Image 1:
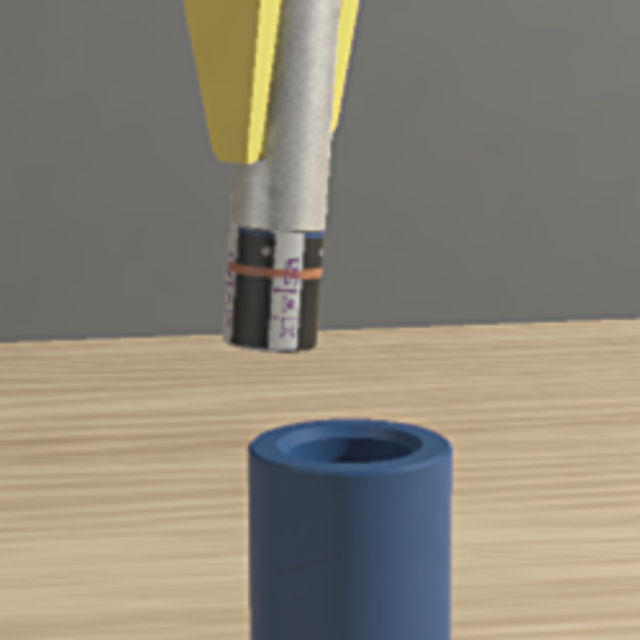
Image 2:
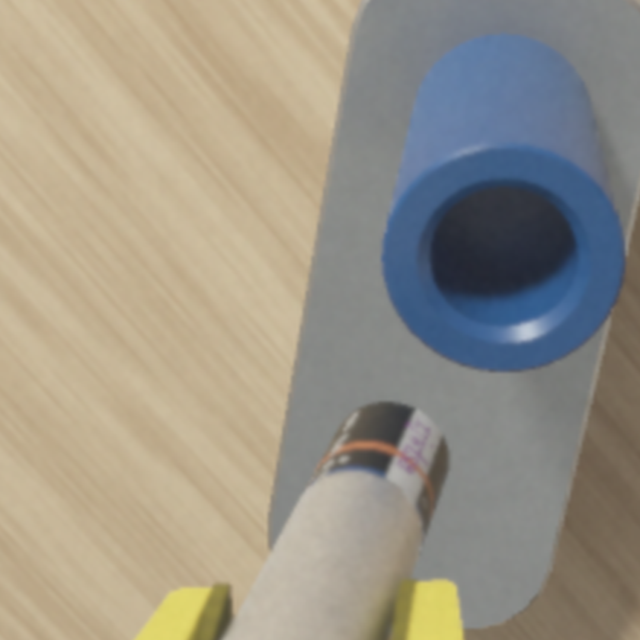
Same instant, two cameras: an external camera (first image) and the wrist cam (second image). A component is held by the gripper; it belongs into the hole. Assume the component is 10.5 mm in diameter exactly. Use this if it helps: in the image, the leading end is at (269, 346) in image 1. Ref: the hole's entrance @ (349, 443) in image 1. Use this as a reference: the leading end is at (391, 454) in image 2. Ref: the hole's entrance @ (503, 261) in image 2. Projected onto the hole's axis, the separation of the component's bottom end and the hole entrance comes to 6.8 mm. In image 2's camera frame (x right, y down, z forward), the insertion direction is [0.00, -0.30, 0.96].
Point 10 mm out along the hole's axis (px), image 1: (349, 352)
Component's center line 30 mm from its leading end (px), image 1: (287, 78)
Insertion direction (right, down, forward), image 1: [0.01, 0.98, 0.22]
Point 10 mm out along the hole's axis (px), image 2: (504, 302)
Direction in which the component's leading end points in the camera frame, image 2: [0.13, -0.28, 0.95]
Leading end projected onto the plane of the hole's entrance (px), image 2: (397, 420)
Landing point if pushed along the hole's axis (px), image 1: (270, 406)
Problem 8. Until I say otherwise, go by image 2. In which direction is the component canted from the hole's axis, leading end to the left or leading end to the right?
Right
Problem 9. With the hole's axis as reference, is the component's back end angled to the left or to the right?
Left
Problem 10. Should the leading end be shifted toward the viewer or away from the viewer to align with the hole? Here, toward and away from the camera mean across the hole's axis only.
Toward
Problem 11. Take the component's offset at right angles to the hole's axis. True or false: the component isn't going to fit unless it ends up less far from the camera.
True
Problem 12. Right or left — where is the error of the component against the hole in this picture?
Left
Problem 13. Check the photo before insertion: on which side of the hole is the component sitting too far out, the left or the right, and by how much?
The left, 8.5 mm
